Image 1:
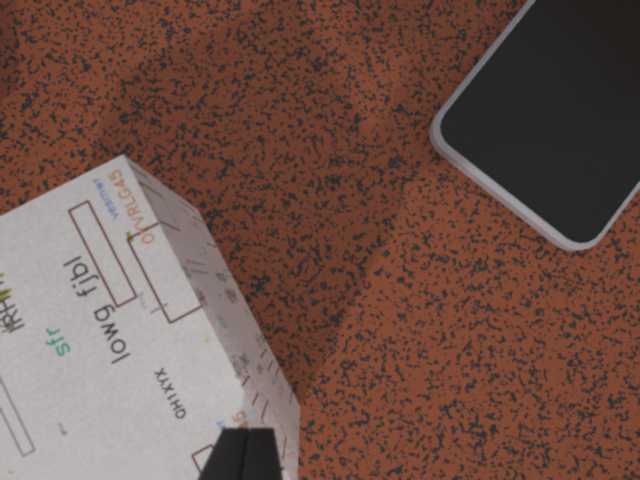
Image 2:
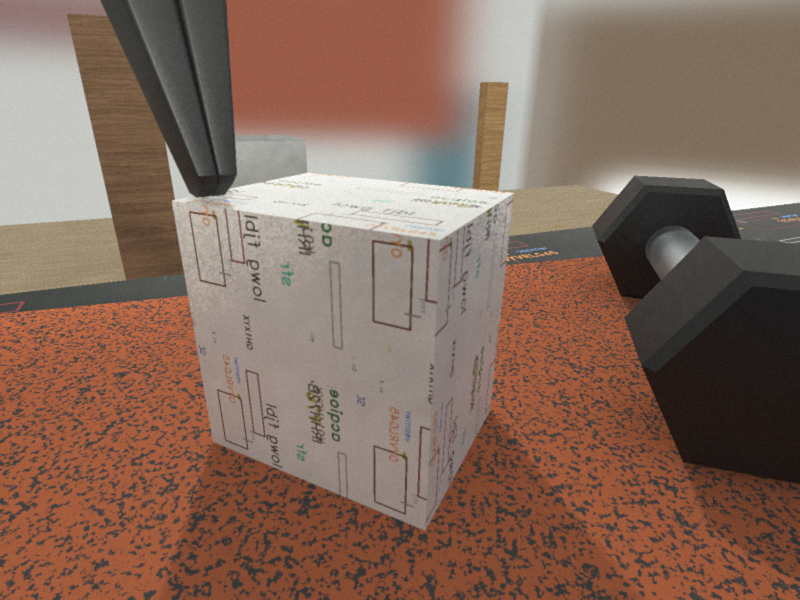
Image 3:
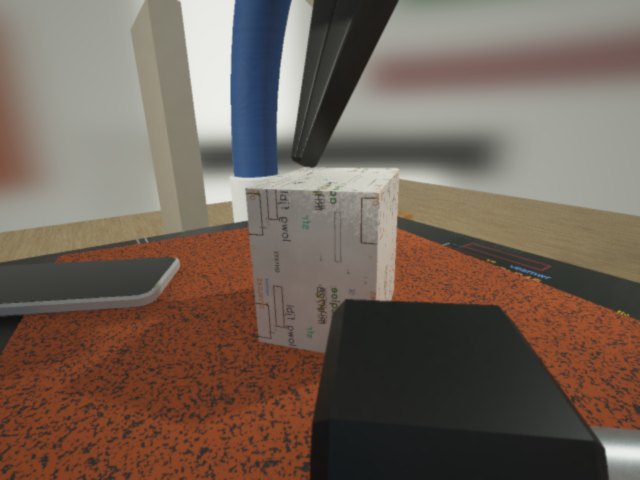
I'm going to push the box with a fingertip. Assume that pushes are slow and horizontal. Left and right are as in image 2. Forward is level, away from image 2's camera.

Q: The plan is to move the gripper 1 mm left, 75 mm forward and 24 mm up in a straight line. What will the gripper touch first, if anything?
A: Nothing
